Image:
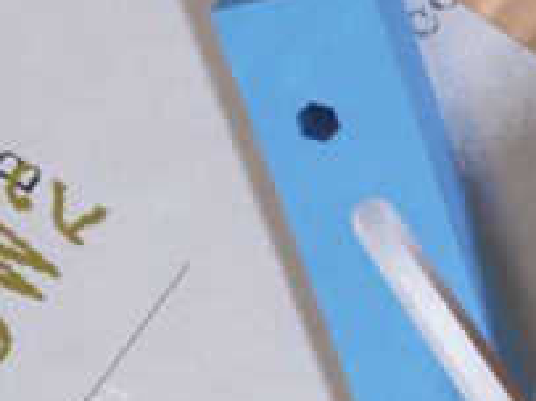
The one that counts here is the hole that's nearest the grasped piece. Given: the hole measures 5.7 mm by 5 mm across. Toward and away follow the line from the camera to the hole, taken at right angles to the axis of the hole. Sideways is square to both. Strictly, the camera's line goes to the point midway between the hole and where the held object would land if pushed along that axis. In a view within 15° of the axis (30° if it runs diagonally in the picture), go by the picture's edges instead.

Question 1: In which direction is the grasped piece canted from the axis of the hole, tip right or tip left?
left
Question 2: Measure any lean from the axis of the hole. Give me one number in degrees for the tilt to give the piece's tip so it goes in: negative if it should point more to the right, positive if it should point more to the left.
-25.8°
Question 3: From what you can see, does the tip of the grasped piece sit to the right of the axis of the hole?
yes
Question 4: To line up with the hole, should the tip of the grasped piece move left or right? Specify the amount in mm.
left, 9.3 mm
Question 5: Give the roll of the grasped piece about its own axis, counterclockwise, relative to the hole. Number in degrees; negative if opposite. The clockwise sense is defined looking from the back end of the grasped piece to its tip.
-15.4
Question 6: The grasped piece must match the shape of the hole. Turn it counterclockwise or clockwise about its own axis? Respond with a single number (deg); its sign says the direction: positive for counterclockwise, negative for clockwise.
+15.4
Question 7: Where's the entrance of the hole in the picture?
(317, 122)
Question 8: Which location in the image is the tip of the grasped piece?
(370, 215)
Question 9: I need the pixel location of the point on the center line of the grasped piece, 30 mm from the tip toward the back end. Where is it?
(464, 353)
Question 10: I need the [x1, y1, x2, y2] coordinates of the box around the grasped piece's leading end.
[351, 196, 389, 233]
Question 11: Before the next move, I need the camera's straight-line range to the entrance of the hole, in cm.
25.1 cm
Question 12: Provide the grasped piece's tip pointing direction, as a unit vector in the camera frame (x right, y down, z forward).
[-0.46, -0.43, 0.78]
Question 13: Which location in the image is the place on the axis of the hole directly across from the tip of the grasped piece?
(289, 194)
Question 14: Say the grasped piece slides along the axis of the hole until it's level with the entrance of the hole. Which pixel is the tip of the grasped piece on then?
(393, 142)
